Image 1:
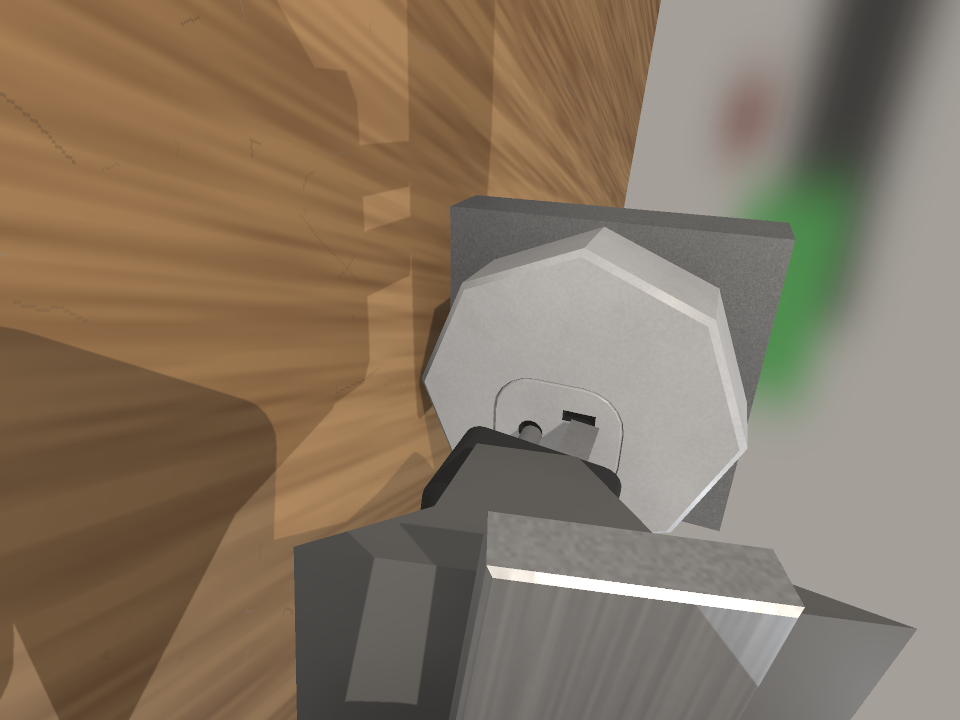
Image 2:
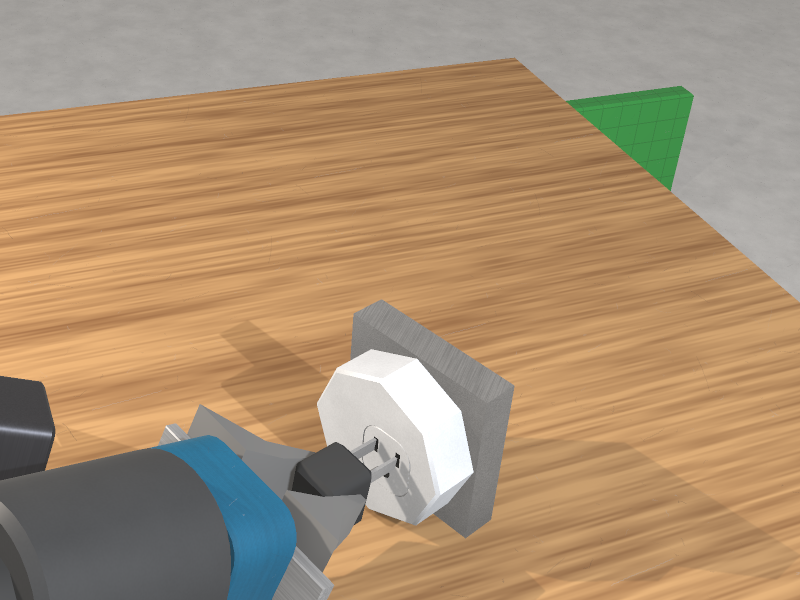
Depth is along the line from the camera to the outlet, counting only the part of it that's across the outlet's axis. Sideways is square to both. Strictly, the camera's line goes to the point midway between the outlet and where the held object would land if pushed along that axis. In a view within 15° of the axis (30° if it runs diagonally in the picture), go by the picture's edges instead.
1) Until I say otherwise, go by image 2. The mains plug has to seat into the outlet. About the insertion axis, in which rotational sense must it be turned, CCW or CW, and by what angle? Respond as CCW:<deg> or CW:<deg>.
CCW:7

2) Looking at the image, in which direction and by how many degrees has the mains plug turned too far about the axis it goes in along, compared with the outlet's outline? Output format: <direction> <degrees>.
clockwise 7

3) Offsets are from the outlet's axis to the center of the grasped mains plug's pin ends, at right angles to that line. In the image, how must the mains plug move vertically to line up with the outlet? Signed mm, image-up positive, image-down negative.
-0.7 mm

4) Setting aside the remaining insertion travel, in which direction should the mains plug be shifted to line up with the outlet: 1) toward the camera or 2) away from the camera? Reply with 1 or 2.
2
